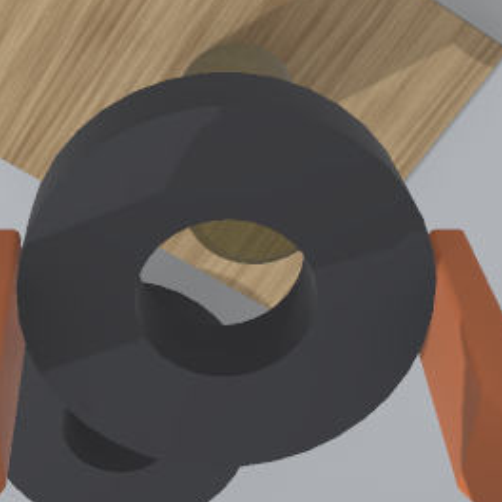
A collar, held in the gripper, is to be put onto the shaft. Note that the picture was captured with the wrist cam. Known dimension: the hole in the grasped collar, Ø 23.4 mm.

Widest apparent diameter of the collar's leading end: 385 px
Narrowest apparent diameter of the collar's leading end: 337 px
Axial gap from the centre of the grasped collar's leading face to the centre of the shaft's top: 5.6 mm

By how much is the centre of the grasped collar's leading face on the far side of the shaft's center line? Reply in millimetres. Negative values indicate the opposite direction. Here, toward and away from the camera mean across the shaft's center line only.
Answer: 3.8

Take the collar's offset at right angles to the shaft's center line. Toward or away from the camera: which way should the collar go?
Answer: Toward the camera

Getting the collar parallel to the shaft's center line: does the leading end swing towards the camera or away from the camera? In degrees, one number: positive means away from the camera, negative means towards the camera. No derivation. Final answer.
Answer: 1
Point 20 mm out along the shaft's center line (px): [272, 275]
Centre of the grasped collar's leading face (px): [219, 254]
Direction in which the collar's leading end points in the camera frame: [0.00, -0.40, 0.92]
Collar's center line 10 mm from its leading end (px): [224, 291]

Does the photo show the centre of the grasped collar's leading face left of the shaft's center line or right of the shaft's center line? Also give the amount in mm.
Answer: Left, 6.4 mm
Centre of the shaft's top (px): [257, 205]
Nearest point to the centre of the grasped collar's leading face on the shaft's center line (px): [261, 223]
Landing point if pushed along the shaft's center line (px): [217, 235]
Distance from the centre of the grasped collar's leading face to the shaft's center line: 7.4 mm
